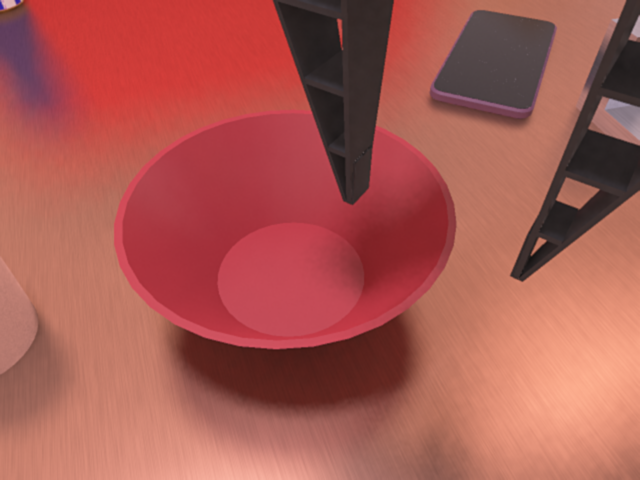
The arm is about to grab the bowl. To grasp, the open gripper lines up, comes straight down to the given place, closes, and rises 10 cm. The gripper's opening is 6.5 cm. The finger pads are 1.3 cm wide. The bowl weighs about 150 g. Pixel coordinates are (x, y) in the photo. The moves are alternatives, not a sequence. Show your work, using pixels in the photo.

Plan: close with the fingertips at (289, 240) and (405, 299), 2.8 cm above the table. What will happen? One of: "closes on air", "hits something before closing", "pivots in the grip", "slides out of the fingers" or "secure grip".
Way in: a finger hits the bowl at (415, 282).
Answer: hits something before closing

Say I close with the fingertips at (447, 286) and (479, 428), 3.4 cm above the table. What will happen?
Way in: a finger hits the bowl at (448, 254).
Answer: A finger hits the bowl on the way in.
